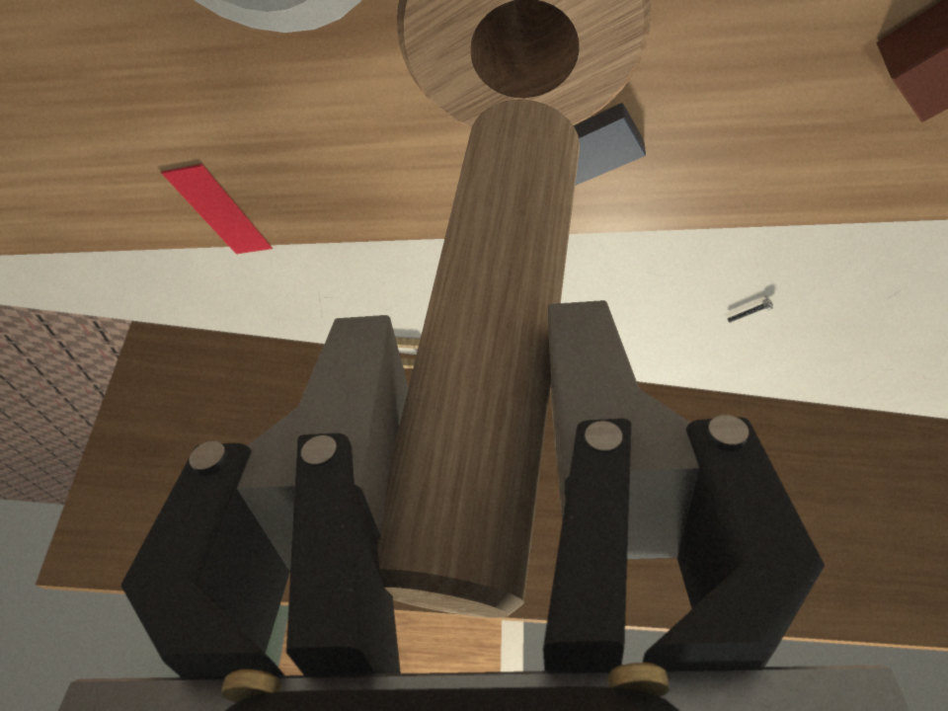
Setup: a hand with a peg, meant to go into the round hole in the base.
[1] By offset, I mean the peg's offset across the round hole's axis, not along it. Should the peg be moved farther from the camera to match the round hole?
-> No
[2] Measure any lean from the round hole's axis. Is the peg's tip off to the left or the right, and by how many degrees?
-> The right, 7°
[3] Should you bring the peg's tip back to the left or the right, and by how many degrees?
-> The left, 7°
